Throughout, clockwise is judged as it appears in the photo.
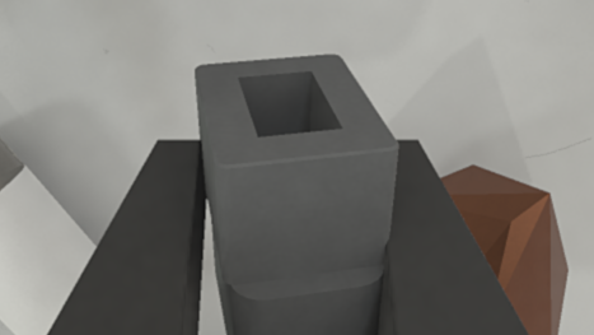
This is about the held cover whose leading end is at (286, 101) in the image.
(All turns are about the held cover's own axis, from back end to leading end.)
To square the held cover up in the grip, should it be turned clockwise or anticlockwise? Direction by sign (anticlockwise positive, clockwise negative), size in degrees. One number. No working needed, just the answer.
-12
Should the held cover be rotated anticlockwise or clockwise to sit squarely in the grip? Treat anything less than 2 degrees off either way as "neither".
Clockwise
